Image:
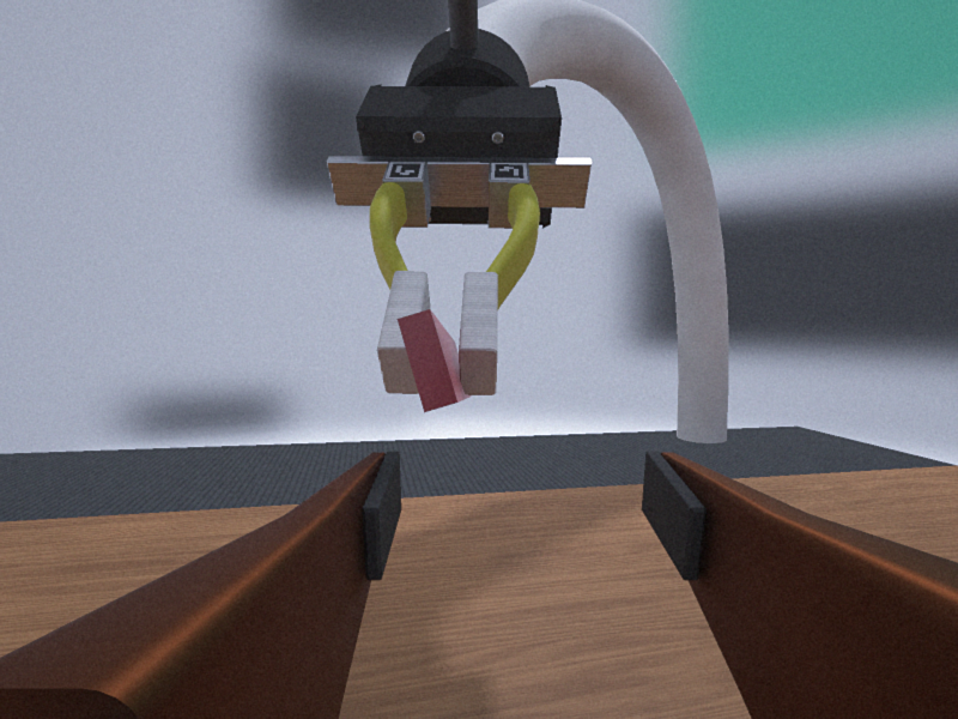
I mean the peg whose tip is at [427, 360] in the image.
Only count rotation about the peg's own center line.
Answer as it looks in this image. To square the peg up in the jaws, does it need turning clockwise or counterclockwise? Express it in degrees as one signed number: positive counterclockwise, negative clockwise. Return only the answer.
-18

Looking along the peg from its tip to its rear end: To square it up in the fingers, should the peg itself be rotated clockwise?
yes

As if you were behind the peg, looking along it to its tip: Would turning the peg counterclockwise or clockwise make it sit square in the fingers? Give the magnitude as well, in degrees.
18 degrees counterclockwise

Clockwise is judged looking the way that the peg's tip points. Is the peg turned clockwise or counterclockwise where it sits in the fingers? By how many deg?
18 degrees clockwise
